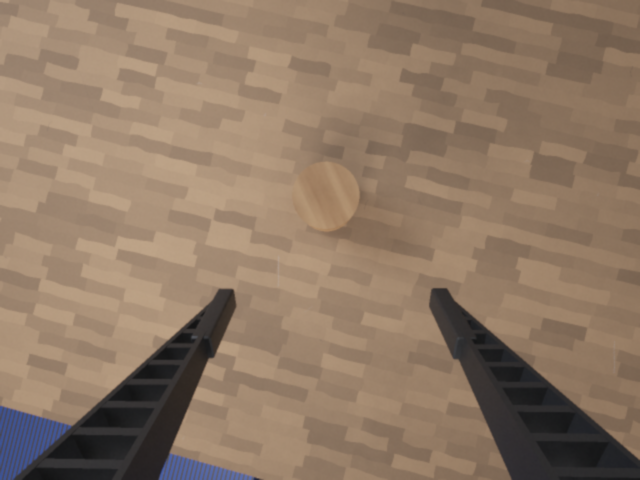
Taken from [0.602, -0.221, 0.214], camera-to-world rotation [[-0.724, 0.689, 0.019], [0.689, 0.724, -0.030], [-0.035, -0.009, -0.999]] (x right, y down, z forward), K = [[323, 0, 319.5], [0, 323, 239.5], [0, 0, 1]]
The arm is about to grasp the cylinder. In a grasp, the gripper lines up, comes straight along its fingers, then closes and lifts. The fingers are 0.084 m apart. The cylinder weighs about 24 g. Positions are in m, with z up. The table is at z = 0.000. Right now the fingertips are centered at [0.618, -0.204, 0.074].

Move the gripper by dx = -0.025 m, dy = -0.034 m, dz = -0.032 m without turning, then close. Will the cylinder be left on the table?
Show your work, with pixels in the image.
Open fingertips: [243, 210] and [400, 209]
Their height above the table: 0.043 m
Way in: clear.
Between the pads: nothing. They close 0.005 m short of it.
Answer: Yes

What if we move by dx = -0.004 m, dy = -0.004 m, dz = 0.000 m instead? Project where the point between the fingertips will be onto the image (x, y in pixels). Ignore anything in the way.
[331, 285]

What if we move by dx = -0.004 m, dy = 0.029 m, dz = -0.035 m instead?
[373, 321]

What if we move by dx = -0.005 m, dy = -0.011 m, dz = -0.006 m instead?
[322, 270]

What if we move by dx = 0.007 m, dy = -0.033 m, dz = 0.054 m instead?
[229, 258]
